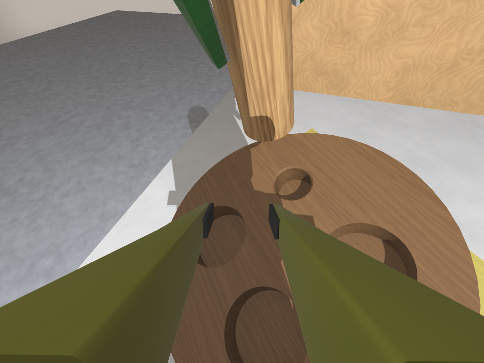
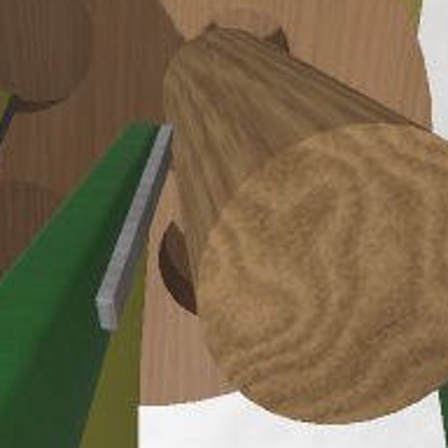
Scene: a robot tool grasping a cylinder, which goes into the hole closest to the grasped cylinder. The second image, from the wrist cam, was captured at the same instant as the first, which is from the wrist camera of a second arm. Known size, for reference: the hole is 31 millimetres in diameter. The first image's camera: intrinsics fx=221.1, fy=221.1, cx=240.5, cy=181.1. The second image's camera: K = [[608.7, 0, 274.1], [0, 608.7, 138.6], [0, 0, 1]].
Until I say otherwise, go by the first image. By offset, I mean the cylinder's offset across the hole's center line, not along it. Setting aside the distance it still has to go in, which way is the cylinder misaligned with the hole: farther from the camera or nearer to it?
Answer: Nearer
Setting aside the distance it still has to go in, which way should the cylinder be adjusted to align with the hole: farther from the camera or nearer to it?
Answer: Farther
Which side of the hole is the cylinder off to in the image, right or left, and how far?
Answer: Left, 3.6 mm
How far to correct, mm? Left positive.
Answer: -3.6 mm
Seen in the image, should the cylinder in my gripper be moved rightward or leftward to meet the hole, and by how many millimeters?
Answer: Rightward, 3.6 mm
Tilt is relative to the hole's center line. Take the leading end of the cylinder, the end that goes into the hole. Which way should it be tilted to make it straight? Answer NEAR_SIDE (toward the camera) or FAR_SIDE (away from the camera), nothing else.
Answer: FAR_SIDE
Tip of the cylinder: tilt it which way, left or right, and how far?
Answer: 8.1° to the right
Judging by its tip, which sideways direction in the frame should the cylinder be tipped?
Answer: Right
